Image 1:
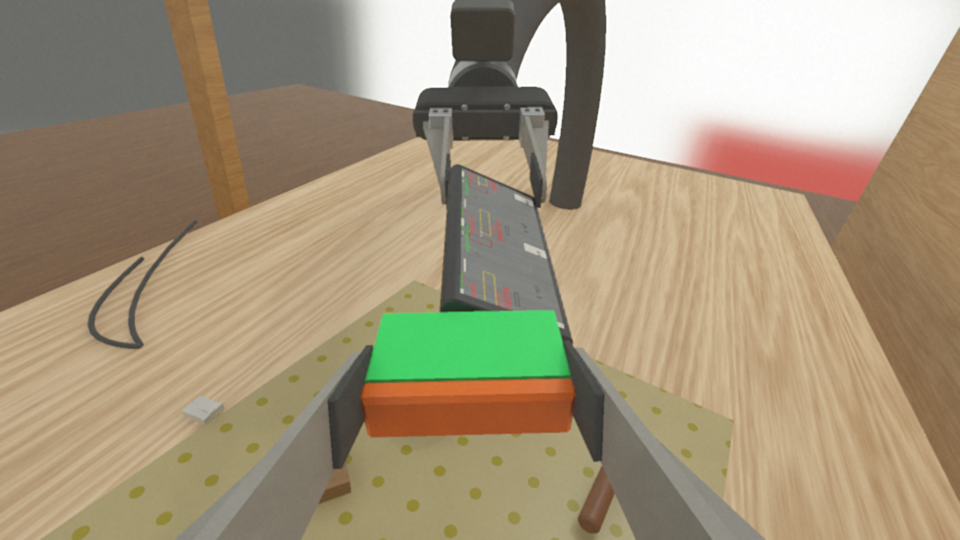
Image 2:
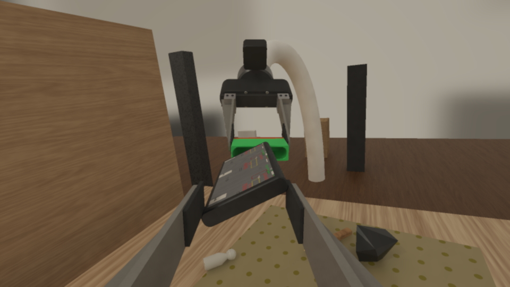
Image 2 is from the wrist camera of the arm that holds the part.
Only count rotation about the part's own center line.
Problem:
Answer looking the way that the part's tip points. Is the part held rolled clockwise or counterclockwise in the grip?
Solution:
counterclockwise
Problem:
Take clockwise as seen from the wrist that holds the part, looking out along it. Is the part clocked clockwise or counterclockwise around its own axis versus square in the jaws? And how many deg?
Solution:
25.8 degrees counterclockwise
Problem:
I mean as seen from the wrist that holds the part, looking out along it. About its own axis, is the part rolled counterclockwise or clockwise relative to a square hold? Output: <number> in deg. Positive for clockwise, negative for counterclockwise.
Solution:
-25.8
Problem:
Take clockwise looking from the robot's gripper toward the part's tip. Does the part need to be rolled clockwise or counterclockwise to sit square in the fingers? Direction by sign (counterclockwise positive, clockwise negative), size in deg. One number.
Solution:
-25.8
